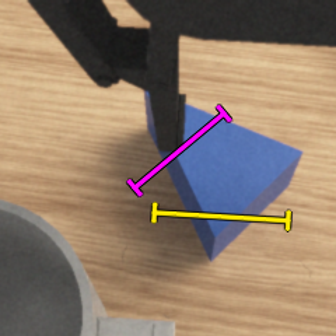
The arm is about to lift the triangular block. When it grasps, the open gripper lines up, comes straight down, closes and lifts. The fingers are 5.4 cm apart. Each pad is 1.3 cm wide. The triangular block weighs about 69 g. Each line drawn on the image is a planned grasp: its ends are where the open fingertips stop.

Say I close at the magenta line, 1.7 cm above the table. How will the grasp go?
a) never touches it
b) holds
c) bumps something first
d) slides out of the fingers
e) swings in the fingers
b
